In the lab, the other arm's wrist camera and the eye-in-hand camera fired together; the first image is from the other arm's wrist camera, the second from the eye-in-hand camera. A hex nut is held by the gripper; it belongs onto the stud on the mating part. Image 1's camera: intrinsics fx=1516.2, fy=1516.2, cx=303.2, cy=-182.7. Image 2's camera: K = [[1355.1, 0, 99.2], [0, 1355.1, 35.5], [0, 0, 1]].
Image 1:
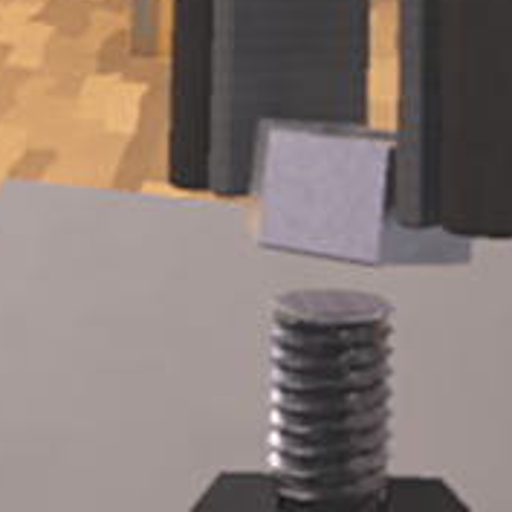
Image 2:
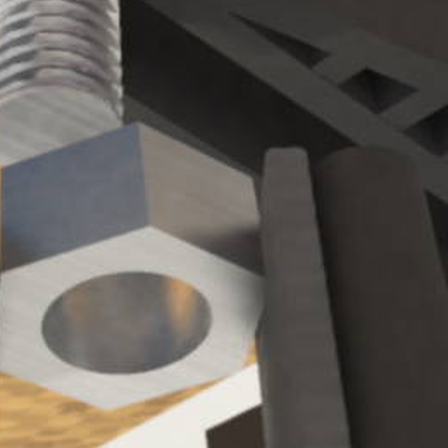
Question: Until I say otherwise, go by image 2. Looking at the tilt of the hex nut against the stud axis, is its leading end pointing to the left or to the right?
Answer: Left

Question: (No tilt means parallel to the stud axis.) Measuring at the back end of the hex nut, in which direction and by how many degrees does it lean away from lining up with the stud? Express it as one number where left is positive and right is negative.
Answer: -3°

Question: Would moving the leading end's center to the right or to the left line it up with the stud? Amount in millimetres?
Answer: 4 mm left

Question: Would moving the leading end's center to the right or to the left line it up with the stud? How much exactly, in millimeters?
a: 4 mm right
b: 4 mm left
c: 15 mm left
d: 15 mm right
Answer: b

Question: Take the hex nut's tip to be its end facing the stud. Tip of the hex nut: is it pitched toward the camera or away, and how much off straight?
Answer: Away, 4°

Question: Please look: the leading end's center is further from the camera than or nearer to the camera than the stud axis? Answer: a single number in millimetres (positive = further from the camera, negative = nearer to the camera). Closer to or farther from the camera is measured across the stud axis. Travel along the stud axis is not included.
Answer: 2

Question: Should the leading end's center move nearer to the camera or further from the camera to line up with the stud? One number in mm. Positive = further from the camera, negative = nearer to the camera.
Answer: -2

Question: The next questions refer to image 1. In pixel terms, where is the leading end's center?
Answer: (354, 245)

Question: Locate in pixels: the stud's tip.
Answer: (331, 300)

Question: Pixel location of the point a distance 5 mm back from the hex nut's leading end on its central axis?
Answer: (361, 179)

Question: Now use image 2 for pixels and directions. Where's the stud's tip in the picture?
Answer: (49, 136)

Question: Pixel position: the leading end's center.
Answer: (117, 217)

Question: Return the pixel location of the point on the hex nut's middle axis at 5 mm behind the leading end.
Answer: (122, 278)

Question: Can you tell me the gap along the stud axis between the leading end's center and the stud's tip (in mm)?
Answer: 5

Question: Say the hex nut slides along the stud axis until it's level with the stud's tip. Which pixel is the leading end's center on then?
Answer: (115, 156)

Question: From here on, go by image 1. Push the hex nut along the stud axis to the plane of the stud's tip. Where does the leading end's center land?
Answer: (353, 313)
